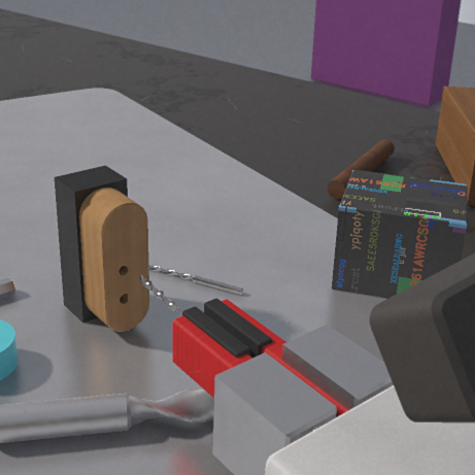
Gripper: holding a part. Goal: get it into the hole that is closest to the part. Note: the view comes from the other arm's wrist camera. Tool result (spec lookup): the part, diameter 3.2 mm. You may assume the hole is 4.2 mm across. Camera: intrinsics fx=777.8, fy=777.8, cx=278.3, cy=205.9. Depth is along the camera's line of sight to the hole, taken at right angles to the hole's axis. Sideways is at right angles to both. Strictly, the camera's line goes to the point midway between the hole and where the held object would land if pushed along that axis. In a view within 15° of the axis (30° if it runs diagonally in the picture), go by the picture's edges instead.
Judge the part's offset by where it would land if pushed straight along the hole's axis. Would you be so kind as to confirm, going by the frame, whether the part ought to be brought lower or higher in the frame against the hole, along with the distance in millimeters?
Lower, 2 mm
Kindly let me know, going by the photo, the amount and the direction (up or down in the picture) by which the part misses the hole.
Up, 2 mm
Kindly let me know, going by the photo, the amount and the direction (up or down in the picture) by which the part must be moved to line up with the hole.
Down, 2 mm
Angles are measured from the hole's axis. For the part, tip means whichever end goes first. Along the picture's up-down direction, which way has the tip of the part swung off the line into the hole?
Upward
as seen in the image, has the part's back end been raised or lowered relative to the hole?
it's been lowered.
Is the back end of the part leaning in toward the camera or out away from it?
away
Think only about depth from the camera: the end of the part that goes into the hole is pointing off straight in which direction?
Toward the camera
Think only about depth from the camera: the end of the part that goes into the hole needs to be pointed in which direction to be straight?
Away from the camera
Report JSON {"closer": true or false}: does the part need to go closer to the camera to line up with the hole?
{"closer": true}
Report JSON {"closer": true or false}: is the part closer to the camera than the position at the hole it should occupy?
{"closer": false}
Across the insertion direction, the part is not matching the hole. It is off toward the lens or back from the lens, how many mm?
Back from the lens, 2 mm.
